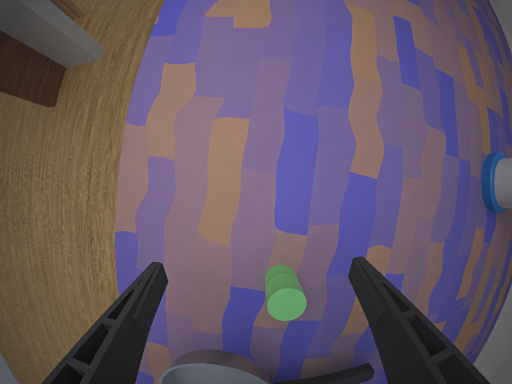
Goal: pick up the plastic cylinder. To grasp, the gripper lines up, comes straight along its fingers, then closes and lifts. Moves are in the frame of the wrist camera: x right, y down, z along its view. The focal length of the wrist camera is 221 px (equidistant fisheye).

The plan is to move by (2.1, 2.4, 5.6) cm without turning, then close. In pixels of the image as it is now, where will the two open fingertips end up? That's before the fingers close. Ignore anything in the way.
(219, 277) and (344, 271)

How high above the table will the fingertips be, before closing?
3.1 cm

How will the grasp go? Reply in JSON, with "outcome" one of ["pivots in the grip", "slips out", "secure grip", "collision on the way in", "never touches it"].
{"outcome": "secure grip"}
